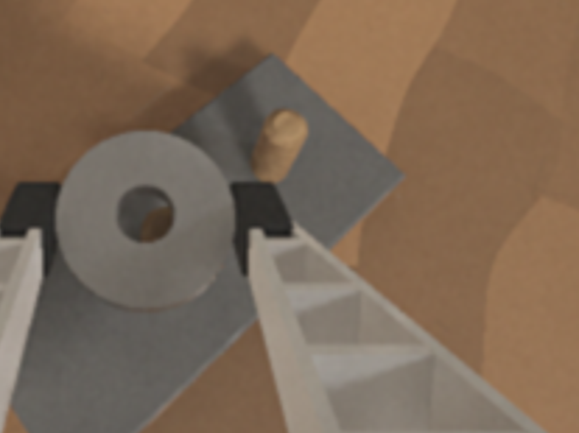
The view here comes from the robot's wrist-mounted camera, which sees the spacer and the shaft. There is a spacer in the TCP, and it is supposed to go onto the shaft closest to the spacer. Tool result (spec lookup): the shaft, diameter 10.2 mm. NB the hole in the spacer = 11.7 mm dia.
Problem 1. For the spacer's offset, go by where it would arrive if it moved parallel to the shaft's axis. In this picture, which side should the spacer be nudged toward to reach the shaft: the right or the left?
It should be nudged toward the right.
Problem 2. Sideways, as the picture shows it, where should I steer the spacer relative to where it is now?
Further right
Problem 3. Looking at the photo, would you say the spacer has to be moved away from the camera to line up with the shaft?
Yes
